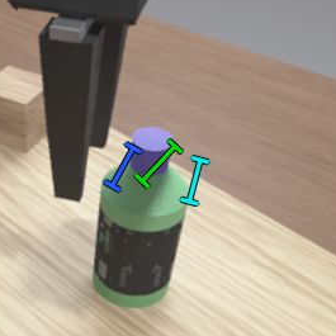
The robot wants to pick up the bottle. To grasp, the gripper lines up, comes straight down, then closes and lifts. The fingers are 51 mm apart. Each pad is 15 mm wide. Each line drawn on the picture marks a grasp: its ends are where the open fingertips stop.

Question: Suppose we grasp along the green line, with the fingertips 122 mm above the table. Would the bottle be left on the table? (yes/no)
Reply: no
